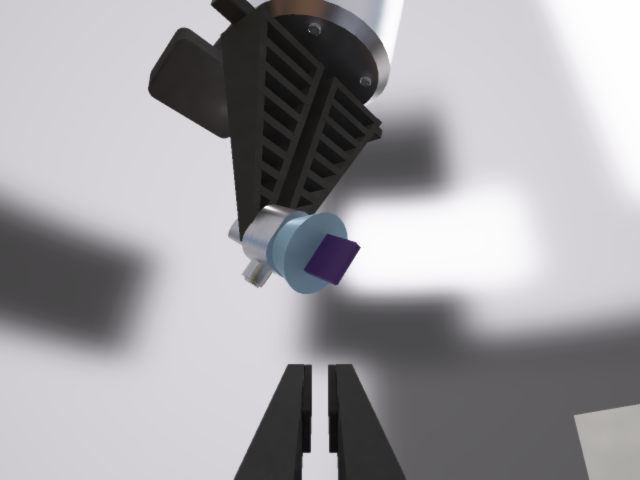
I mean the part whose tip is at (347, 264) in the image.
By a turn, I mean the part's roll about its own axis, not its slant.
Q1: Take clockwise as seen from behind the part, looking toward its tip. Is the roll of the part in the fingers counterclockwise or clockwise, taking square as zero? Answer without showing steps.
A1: Counterclockwise
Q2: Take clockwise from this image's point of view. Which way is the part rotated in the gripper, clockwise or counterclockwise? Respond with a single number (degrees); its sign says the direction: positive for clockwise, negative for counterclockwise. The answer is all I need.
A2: 10.6
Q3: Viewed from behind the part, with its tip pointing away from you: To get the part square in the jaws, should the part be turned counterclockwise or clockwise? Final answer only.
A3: Clockwise
